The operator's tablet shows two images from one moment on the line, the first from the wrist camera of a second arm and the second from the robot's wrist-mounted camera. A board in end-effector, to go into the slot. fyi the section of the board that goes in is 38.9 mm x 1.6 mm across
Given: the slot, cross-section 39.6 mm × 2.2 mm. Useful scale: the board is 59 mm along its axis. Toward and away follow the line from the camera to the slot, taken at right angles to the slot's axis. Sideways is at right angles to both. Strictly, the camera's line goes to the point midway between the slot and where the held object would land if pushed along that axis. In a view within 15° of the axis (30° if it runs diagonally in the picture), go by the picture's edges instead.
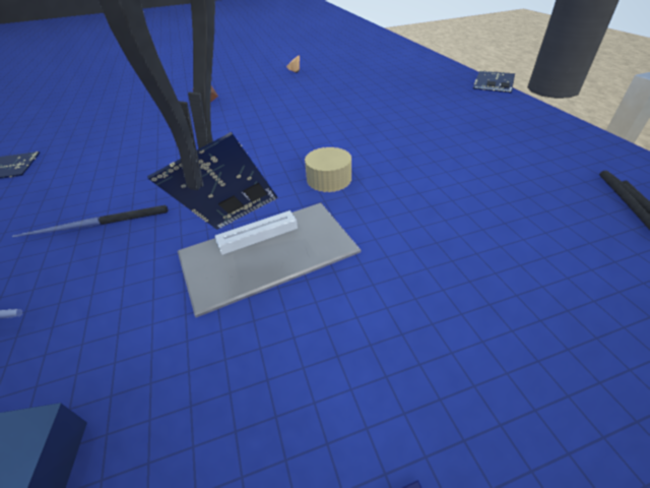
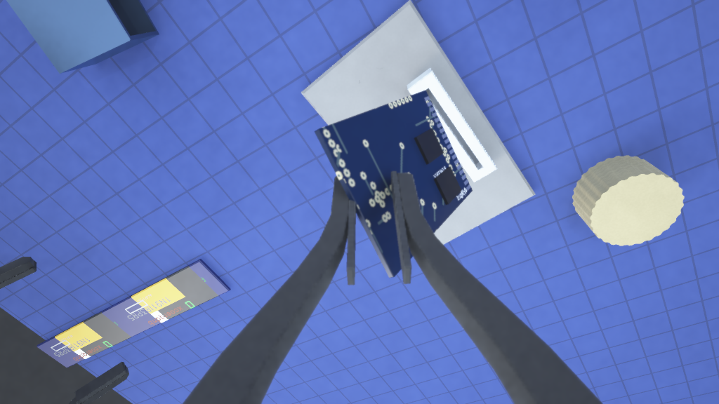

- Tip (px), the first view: (247, 213)
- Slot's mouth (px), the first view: (256, 227)
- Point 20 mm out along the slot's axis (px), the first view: (249, 200)
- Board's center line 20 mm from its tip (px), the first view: (231, 197)
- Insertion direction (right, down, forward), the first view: [0.05, 0.73, 0.68]
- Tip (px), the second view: (447, 141)
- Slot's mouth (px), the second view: (454, 131)
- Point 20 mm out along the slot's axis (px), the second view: (463, 150)
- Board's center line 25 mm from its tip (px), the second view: (417, 162)
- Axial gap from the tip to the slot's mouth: 14 mm
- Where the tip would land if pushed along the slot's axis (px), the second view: (442, 128)
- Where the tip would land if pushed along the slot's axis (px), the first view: (251, 232)

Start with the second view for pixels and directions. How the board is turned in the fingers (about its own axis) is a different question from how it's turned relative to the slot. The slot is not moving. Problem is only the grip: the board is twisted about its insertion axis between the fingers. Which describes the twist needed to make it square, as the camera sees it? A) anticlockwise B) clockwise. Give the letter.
B

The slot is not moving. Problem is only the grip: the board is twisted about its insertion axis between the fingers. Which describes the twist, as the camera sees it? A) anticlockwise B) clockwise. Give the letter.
A

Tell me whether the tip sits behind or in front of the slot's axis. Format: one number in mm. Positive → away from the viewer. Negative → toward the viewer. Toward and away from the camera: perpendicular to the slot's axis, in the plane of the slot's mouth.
-3

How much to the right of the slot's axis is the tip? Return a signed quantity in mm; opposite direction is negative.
-4

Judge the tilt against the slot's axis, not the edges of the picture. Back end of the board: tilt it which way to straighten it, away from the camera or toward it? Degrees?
Away from the camera, 17°

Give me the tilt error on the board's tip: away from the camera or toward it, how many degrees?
Away from the camera, 17°

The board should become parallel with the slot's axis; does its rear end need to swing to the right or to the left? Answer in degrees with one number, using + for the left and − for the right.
-24

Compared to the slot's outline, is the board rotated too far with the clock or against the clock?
with

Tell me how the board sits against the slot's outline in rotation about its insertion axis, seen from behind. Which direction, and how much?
Clockwise, 5 degrees
